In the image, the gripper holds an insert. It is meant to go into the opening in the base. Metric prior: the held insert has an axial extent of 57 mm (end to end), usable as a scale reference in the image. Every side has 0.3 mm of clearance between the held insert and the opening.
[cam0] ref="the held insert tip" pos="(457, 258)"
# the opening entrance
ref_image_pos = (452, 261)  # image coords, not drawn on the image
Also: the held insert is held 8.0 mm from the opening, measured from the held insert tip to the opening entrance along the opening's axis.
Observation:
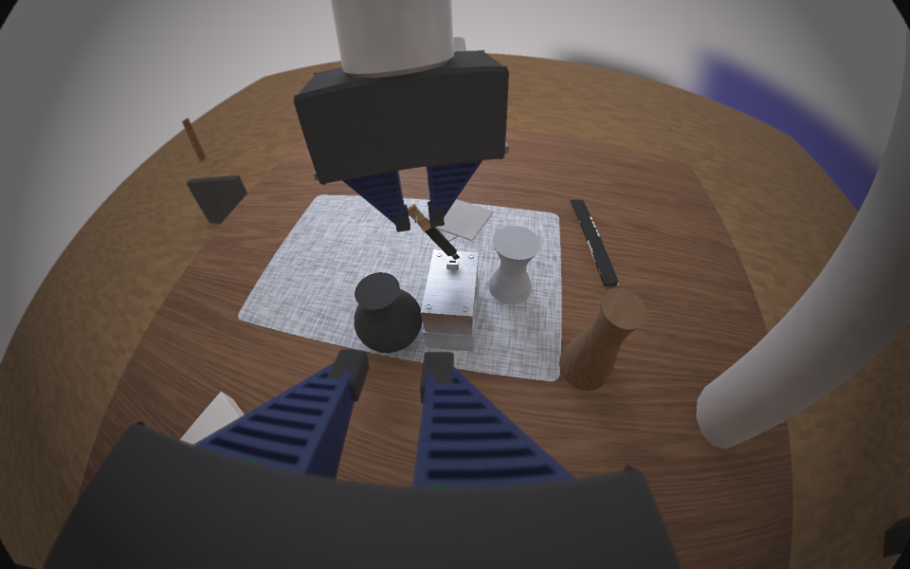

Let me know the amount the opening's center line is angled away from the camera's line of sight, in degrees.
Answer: 43

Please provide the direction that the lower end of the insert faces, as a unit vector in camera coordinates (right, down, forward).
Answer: [0.57, 0.56, 0.60]

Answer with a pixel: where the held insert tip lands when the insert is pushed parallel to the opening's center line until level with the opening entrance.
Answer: (457, 265)

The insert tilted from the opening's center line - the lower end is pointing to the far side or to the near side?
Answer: near side

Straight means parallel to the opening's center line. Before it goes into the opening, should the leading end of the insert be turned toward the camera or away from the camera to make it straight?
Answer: away

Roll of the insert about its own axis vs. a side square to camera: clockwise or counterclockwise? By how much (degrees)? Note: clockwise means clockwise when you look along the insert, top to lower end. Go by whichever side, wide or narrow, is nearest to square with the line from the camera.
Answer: Hard to tell from this view: somewhere between 50° clockwise and 1° counterclockwise. A closer look or another angle would help.

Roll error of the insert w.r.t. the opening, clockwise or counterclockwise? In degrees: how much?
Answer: Can't tell exactly from this view: probably between 10° clockwise and 41° counterclockwise. I'd look again from closer, or from another side.

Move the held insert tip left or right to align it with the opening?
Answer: left

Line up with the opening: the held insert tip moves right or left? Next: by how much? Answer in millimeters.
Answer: 3.8 mm left

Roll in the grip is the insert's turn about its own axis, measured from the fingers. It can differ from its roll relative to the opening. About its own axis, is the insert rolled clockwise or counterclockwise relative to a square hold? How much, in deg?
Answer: Can't tell exactly from this view: probably between 42° clockwise and 9° counterclockwise. A closer look or another angle would help.

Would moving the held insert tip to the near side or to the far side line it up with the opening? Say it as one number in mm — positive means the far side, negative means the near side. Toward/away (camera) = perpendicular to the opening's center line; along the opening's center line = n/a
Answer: +4.4

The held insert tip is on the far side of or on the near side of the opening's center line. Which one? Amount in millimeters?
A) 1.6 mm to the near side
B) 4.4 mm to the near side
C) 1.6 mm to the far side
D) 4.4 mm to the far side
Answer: B
